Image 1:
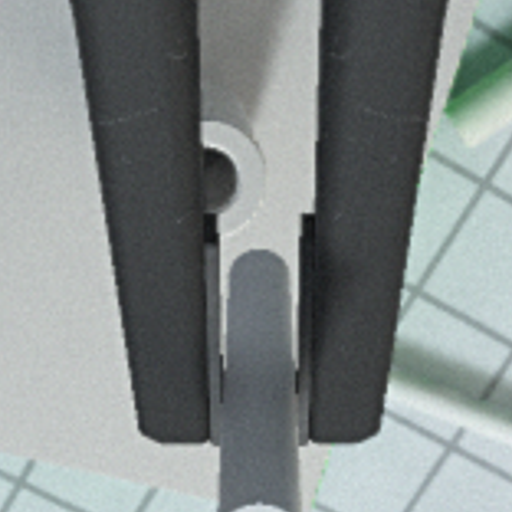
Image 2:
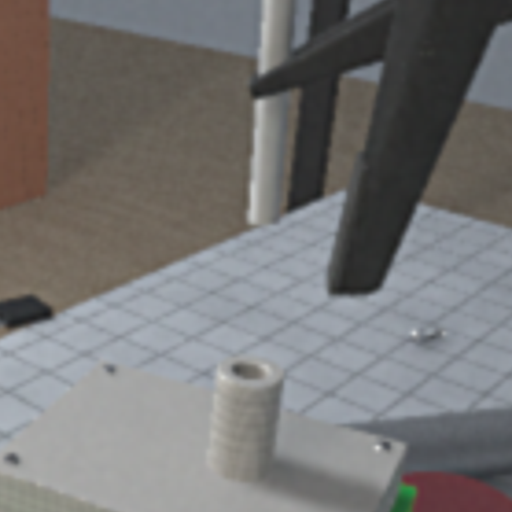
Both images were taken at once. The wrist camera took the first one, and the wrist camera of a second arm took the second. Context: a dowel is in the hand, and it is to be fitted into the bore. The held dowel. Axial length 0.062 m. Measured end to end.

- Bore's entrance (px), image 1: [205, 180]
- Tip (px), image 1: [259, 278]
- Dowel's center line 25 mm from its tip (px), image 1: [259, 364]
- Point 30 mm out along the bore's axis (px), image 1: [221, 244]
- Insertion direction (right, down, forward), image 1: [-0.08, -0.40, 0.91]
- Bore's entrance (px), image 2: [251, 370]
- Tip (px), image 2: [264, 221]
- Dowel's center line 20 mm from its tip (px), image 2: [270, 135]
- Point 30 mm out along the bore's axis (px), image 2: [263, 259]
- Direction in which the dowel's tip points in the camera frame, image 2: [-0.02, 0.94, 0.34]
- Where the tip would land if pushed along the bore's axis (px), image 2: [246, 376]
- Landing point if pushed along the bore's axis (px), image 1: [230, 186]
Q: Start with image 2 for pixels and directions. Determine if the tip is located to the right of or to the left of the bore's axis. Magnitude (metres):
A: 0.0010 m left
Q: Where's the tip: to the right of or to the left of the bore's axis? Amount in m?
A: 0.0010 m left
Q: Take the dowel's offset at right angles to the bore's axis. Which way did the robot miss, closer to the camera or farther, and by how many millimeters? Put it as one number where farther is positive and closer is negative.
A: -3.4 mm
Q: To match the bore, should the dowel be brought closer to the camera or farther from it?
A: Farther
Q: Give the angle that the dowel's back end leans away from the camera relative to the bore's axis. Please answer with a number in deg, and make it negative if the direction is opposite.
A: 5
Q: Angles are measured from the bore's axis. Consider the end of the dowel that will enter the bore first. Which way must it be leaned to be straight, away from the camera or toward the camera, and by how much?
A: Away from the camera, 5°
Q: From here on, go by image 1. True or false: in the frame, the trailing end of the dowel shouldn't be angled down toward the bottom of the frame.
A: True
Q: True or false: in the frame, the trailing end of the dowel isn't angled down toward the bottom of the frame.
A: False
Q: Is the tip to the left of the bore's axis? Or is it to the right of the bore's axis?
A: Right
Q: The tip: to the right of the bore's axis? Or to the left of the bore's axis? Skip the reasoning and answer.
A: Right
